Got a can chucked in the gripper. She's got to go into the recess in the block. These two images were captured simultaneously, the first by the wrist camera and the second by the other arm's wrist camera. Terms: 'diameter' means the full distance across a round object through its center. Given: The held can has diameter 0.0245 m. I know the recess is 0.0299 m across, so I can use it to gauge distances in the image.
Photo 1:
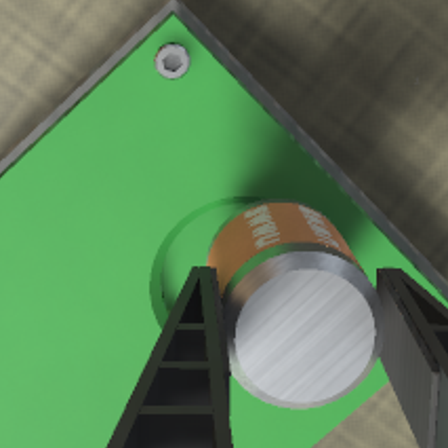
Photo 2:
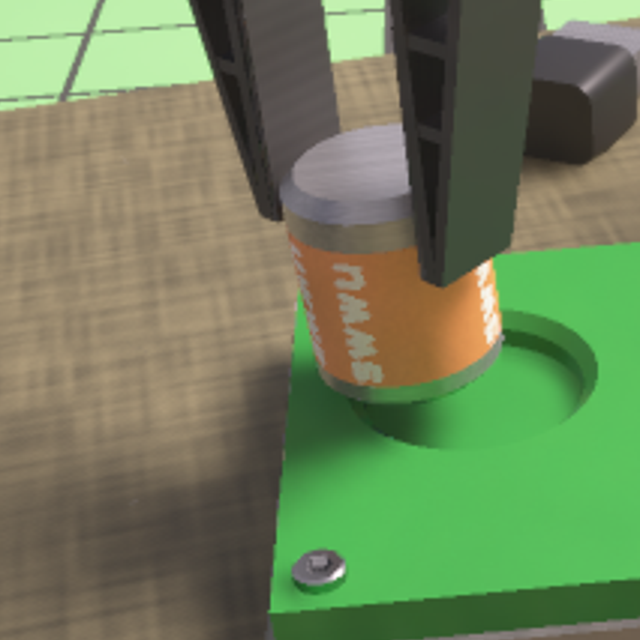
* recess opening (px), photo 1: [244, 286]
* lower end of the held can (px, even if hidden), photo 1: [274, 262]
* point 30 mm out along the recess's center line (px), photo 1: [260, 370]
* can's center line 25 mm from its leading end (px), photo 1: [299, 323]
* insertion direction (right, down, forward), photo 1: [-0.02, -0.20, 0.98]
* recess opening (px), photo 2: [472, 375]
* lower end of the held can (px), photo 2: [412, 361]
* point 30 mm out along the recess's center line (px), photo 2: [452, 175]
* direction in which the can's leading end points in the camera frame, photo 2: [0.10, 0.82, 0.56]
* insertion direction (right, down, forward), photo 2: [0.05, 0.83, 0.56]
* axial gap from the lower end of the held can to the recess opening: 4 mm
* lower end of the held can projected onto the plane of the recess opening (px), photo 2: [415, 384]
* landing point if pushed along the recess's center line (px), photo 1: [272, 254]
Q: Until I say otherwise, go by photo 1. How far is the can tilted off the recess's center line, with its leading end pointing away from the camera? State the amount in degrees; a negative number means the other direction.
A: +1.3
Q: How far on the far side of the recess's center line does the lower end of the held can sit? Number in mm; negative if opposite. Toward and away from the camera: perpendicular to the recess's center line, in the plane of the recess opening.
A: -5
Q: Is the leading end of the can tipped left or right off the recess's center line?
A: left
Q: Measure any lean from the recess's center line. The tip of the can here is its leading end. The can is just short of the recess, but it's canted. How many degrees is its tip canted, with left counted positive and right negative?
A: +2.5°
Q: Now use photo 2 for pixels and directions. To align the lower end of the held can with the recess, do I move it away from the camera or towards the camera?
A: away
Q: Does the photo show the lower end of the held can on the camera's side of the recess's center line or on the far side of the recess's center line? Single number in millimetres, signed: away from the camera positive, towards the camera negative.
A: -1
